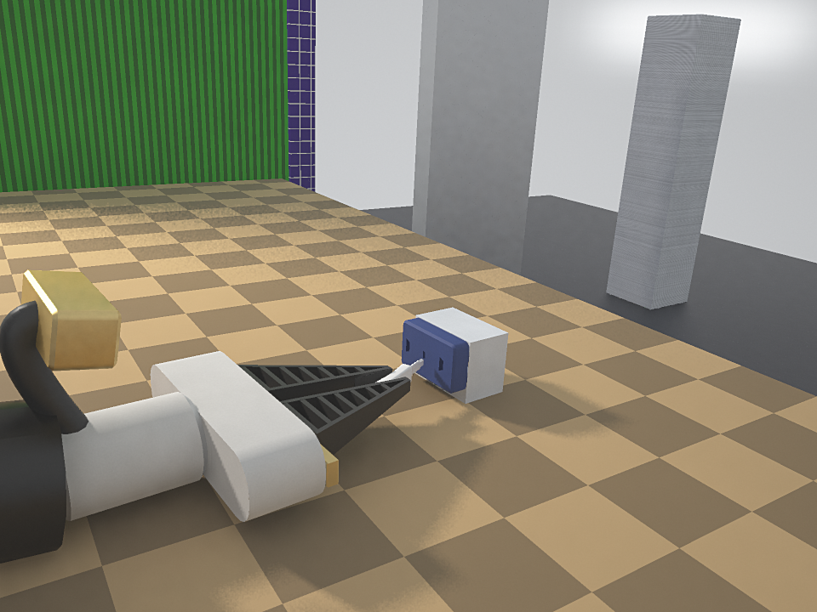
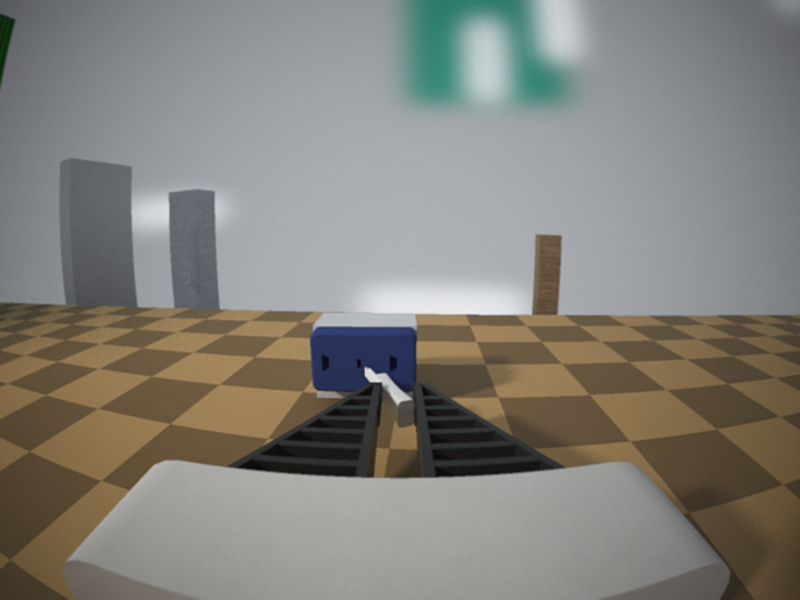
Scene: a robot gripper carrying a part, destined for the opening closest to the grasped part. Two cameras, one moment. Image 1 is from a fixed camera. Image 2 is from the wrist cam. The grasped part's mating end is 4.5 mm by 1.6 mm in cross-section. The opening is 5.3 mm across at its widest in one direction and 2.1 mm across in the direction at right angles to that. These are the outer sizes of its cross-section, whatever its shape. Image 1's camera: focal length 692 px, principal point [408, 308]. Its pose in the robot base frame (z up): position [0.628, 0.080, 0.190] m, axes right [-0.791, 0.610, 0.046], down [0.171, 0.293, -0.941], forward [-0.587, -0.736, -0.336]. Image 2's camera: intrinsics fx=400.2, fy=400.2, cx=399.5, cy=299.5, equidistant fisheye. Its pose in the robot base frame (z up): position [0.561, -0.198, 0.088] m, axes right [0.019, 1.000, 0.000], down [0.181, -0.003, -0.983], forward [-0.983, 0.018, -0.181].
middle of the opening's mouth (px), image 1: [424, 355]
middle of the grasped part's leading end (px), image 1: [422, 362]
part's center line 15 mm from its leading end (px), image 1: [409, 371]
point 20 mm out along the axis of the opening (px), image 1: [397, 362]
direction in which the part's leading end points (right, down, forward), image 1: [0.51, -0.28, 0.81]
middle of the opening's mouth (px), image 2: [359, 363]
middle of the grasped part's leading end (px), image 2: [366, 371]
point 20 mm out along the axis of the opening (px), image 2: [354, 378]
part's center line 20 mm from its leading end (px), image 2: [381, 386]
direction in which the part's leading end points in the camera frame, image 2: [-0.39, -0.18, 0.90]
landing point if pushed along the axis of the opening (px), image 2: [367, 368]
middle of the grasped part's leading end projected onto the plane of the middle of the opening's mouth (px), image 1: [427, 360]
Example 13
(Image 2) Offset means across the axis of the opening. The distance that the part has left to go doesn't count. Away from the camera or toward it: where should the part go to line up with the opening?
Toward it
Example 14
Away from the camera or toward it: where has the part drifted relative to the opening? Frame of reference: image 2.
Away from it
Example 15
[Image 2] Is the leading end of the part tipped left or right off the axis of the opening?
left
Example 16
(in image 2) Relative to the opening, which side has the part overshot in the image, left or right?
Right
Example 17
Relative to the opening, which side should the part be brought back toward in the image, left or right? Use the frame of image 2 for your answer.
Left
